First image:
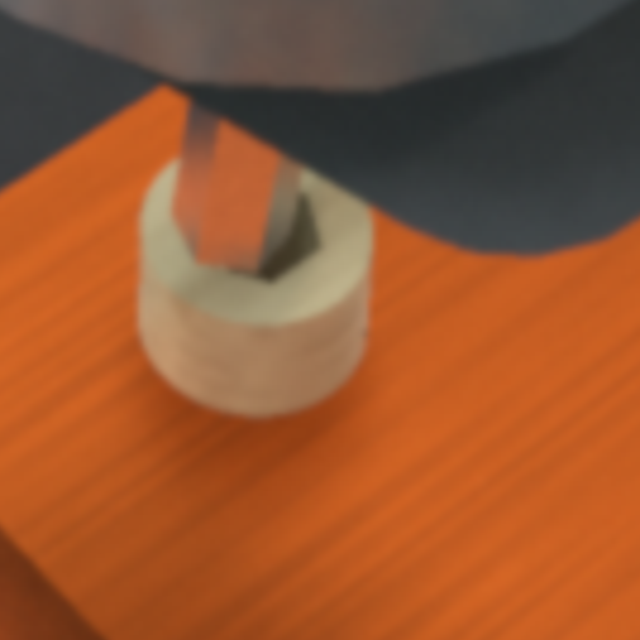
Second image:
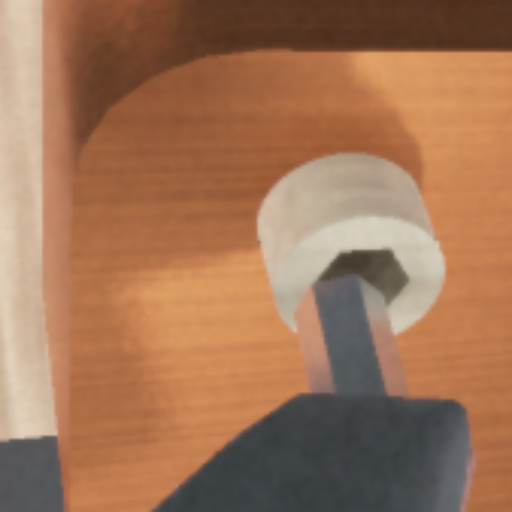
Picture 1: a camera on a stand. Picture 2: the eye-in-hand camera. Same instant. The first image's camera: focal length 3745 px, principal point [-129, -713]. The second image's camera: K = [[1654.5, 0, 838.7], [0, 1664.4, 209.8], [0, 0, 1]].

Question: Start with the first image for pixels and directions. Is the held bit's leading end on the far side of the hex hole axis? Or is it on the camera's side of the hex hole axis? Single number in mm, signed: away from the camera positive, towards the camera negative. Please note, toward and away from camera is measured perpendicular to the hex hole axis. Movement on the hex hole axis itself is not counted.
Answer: -1

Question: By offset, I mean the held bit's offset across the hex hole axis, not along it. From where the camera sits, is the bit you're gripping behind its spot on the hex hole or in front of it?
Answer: In front

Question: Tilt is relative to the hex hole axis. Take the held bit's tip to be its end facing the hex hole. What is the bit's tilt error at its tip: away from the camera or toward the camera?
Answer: The tip is off by 5° away from the camera.

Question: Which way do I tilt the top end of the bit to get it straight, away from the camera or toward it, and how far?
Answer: Away from the camera, 5 degrees

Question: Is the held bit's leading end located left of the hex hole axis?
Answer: yes

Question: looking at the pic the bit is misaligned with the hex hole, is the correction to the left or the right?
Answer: to the right

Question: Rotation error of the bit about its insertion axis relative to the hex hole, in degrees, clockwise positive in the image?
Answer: -13

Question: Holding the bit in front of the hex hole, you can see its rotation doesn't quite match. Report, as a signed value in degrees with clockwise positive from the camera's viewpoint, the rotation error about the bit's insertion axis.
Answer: -13 degrees
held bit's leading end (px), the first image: [229, 227]
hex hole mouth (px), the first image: [256, 228]
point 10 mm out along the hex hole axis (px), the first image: [262, 105]
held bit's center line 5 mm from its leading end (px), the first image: [239, 173]
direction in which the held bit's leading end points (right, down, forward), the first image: [-0.04, 0.73, 0.68]
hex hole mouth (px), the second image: [361, 283]
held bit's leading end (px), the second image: [337, 300]
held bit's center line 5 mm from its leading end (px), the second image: [350, 351]
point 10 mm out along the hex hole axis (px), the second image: [389, 374]
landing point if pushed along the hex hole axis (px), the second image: [333, 285]
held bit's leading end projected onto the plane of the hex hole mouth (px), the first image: [228, 248]
